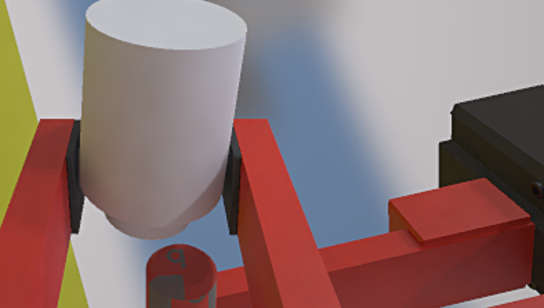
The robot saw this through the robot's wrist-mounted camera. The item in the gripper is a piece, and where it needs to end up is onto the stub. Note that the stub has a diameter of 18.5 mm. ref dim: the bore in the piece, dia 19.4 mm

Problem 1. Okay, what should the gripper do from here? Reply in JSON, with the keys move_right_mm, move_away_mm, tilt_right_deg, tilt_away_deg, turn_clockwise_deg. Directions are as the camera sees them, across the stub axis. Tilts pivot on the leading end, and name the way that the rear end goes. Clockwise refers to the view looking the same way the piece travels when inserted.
{"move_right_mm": 8.9, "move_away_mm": -8.6, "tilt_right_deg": -5, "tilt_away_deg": 0, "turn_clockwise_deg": 0}
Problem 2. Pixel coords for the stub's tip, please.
(181, 264)
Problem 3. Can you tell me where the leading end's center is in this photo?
(147, 208)
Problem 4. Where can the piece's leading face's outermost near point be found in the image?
(145, 240)
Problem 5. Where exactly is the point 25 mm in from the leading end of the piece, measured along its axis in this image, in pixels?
(155, 127)
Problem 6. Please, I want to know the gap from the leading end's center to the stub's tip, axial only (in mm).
10.1
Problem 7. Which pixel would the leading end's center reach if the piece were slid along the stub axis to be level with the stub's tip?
(147, 239)
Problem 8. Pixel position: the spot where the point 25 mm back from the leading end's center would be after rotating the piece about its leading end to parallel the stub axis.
(146, 126)
